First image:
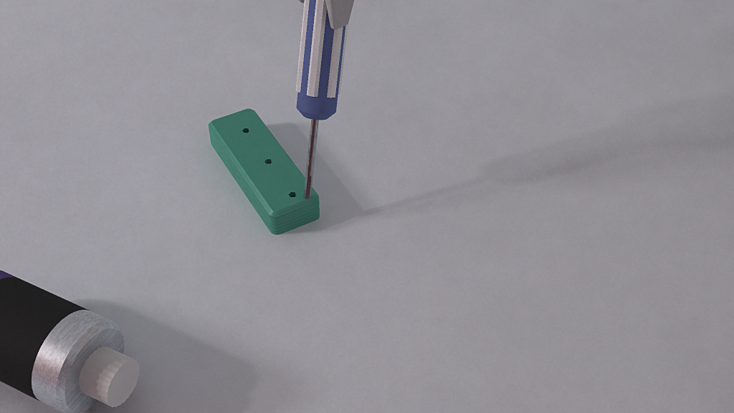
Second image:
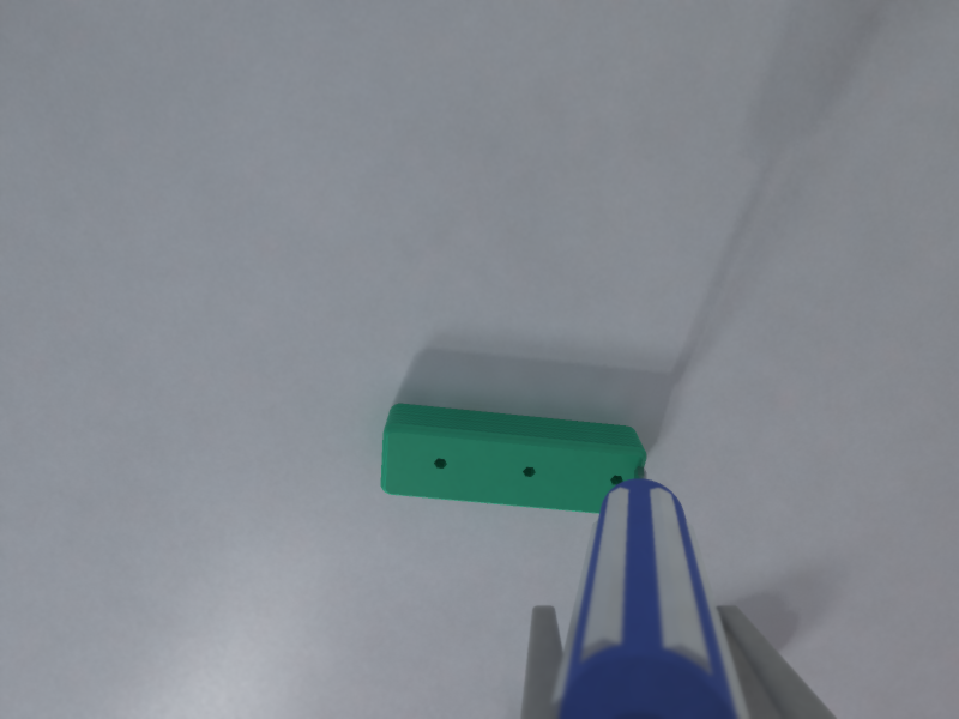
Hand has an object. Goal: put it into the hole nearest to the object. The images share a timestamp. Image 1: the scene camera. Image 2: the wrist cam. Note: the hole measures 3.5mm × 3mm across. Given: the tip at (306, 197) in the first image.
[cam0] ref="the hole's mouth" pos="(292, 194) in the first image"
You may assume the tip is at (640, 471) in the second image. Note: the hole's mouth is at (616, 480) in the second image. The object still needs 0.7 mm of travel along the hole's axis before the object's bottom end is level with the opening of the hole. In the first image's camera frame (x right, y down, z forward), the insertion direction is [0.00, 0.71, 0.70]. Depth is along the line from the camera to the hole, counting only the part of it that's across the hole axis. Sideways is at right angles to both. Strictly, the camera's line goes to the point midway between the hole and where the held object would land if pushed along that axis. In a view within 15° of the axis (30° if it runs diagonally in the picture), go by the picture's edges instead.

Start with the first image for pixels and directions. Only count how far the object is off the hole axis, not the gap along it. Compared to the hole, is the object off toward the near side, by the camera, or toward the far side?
Toward the near side, 3.2 mm.
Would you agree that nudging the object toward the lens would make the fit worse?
Yes
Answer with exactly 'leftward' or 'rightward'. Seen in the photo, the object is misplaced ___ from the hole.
rightward
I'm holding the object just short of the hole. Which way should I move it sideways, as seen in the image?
Left.
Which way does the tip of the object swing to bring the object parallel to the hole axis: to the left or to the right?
Right
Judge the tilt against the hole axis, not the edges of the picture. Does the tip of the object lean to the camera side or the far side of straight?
It leans to the camera side, by 25°.
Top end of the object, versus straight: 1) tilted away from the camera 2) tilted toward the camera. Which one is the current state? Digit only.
1
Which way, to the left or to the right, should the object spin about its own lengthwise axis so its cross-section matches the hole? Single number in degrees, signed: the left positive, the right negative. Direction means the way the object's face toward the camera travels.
7
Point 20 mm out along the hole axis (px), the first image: (289, 158)
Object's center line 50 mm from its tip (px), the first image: (319, 78)
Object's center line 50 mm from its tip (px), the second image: (642, 543)
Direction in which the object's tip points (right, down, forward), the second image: [0.28, -0.05, 0.96]
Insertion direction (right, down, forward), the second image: [0.00, -0.41, 0.91]
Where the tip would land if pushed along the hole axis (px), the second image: (639, 469)
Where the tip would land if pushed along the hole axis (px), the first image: (307, 199)
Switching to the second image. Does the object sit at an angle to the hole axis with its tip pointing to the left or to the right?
Right
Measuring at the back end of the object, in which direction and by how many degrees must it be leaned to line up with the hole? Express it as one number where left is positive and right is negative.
-6°
